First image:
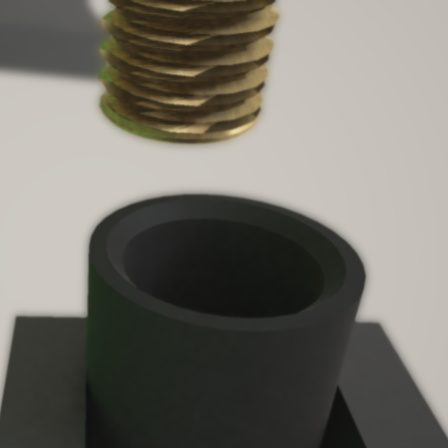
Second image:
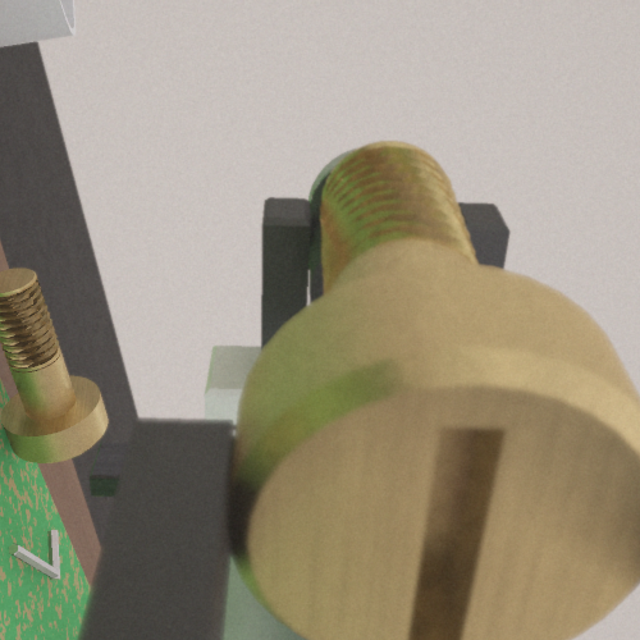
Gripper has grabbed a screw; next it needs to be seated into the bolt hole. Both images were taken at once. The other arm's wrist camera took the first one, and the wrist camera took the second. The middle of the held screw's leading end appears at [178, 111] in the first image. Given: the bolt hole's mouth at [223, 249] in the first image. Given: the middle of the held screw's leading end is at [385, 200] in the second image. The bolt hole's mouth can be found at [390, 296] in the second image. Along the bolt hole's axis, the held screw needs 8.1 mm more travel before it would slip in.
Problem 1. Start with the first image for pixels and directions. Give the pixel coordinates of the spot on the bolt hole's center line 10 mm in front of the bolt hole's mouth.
[236, 156]
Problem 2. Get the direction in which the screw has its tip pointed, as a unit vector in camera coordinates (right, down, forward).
[-0.02, 0.80, 0.59]
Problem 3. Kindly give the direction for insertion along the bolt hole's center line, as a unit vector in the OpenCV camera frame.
[-0.03, 0.87, 0.50]
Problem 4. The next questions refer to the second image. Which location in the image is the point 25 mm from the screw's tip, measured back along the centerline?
[401, 282]
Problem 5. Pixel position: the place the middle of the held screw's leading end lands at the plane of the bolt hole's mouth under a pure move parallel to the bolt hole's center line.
[381, 184]
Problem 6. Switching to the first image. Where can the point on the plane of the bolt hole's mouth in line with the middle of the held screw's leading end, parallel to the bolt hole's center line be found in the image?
[172, 173]
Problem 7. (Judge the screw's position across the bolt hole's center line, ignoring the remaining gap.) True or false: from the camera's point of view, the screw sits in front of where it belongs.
False
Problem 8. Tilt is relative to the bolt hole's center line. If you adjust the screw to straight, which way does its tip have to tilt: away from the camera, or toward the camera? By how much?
Toward the camera, 6 degrees
